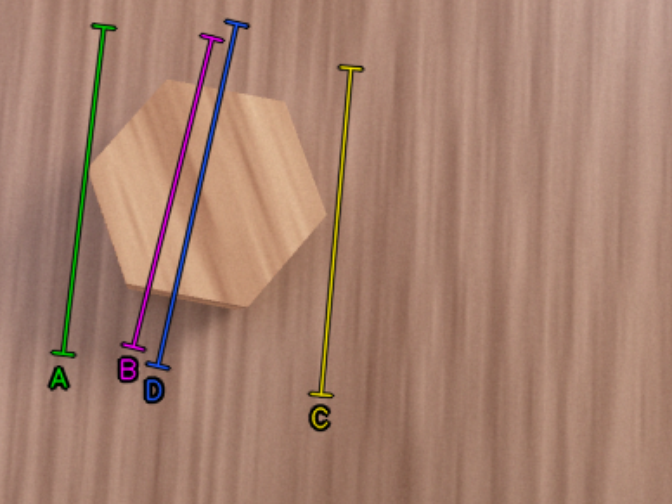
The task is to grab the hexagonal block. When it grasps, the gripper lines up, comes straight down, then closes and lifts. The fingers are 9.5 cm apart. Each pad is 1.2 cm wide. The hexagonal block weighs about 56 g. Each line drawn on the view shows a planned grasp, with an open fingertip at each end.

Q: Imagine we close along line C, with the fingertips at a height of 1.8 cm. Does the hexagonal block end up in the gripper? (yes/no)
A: no
